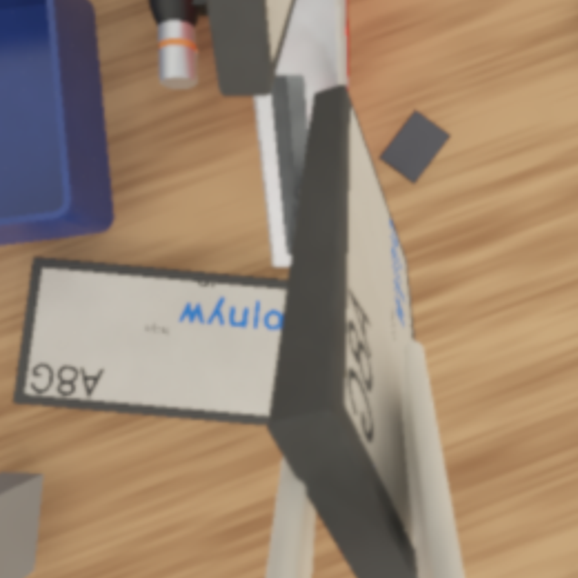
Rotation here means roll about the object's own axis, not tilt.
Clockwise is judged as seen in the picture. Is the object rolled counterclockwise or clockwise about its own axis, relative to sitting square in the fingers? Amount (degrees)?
counterclockwise, 17°
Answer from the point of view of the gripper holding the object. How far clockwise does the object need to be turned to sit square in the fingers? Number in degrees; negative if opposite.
+17
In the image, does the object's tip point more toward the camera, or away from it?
away
